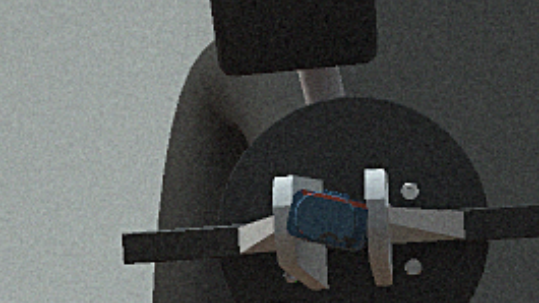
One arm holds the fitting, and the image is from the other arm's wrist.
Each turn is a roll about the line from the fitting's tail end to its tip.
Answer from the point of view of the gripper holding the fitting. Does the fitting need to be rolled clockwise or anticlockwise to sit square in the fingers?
Clockwise

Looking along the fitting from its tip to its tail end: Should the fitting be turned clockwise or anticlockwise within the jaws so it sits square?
Anticlockwise

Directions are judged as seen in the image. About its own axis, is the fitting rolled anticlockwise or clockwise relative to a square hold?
Clockwise

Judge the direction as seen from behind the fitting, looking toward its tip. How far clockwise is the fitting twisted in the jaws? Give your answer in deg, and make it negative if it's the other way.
-16
